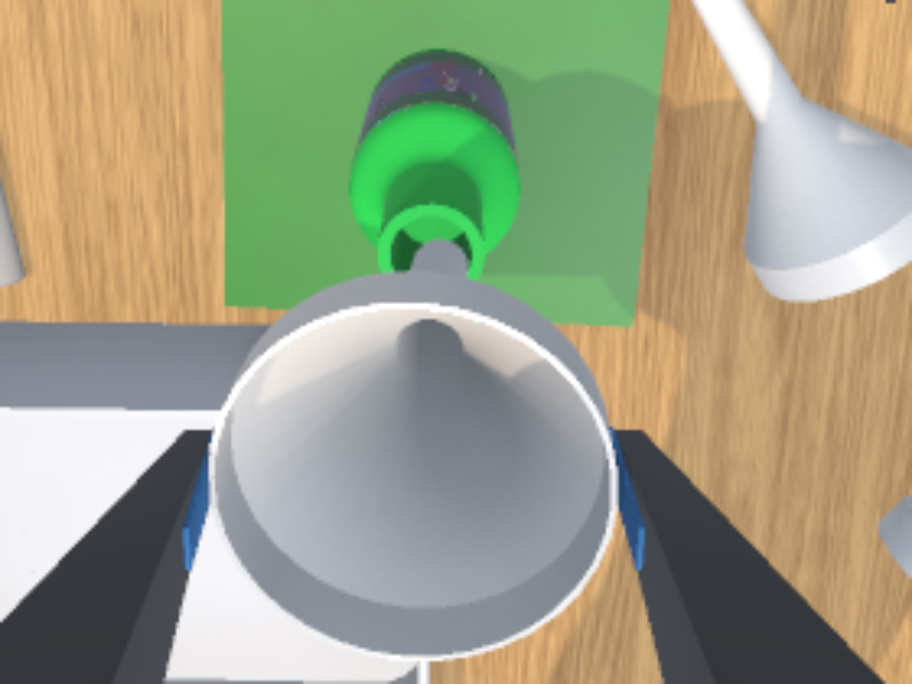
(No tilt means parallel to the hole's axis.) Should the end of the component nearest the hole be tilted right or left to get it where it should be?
left

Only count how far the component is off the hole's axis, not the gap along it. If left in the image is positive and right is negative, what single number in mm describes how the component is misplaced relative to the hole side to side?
-1.8 mm

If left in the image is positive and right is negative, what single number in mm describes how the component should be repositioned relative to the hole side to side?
+1.8 mm
